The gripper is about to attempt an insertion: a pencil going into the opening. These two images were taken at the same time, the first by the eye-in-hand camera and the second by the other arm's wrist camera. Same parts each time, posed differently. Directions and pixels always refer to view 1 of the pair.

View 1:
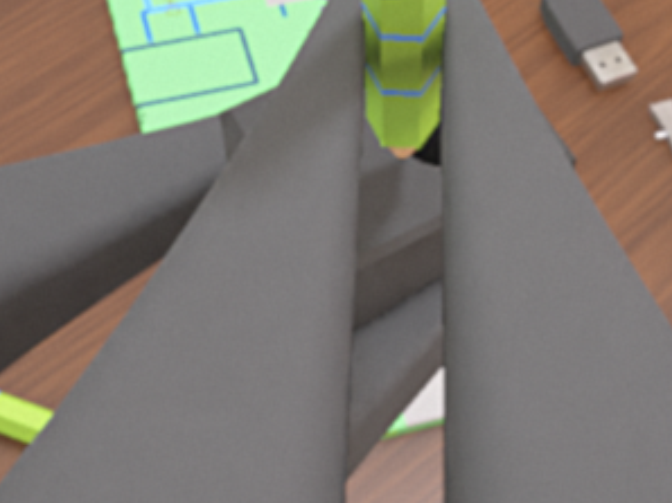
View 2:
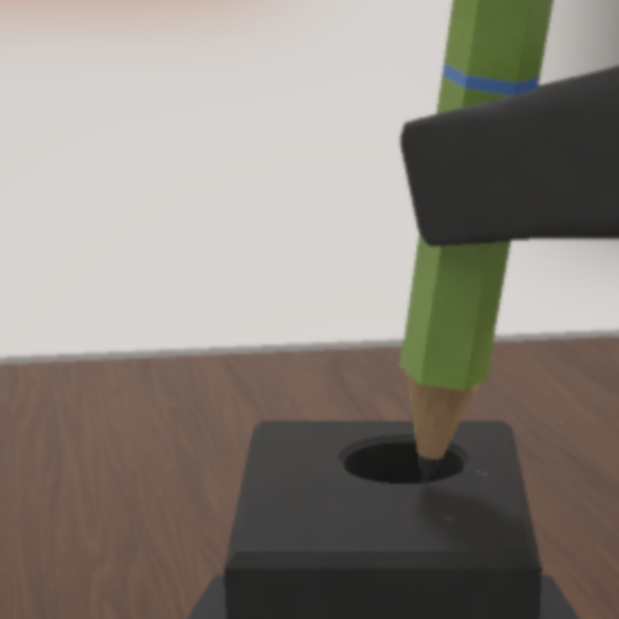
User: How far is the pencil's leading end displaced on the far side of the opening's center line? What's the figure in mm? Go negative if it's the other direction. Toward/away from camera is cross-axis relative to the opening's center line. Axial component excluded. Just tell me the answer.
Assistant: -6.3
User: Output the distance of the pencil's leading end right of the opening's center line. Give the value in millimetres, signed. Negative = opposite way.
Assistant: -5.6
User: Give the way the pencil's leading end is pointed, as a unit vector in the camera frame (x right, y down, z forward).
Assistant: [-0.01, 0.46, 0.89]
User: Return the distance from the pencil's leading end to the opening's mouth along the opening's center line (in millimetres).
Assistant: 0.9 mm

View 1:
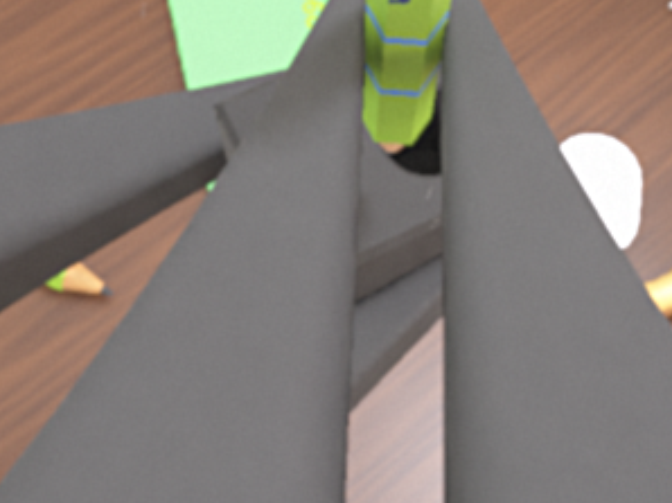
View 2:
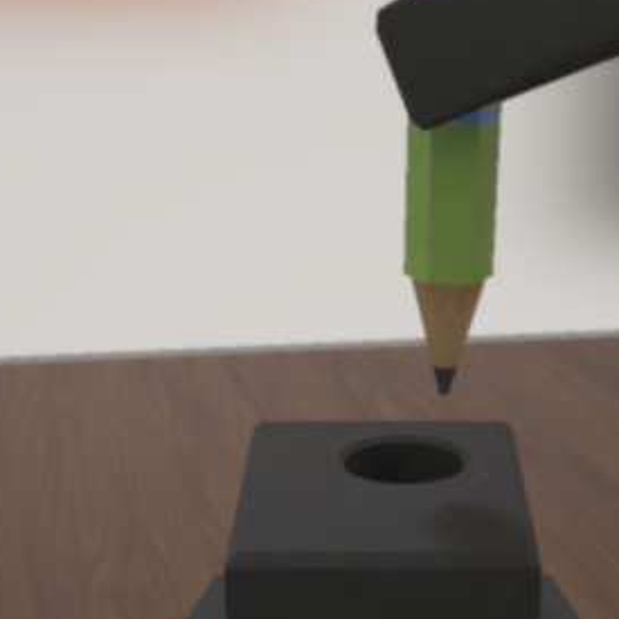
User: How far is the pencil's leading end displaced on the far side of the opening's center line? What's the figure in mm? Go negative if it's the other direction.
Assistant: -7.4
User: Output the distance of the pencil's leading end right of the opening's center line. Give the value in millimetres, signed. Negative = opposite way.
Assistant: -5.1
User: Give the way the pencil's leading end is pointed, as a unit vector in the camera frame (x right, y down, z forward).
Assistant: [-0.05, 0.43, 0.90]
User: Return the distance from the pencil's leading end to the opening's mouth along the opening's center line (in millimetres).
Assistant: 10.4 mm

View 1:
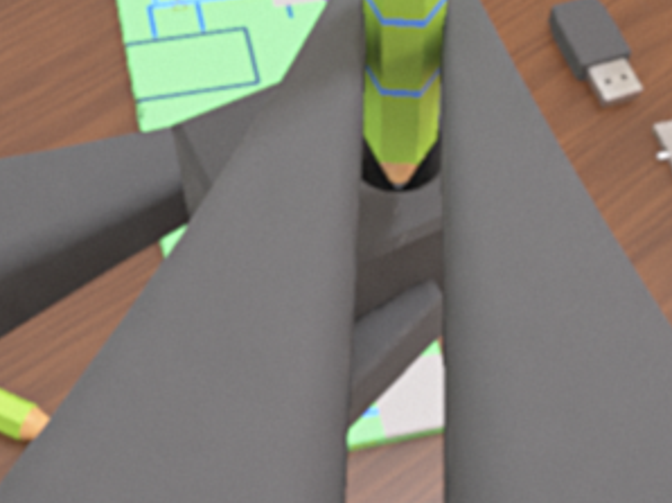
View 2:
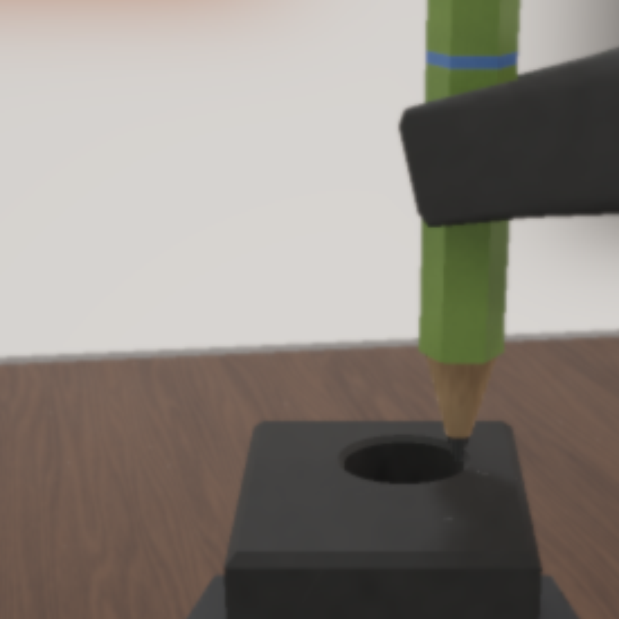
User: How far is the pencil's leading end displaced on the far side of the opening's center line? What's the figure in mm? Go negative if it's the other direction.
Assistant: -6.4
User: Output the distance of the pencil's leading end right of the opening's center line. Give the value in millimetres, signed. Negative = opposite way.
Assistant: 0.3
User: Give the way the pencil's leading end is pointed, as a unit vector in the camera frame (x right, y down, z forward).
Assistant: [-0.02, 0.58, 0.81]
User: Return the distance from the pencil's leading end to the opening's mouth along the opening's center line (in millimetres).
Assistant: 0.9 mm
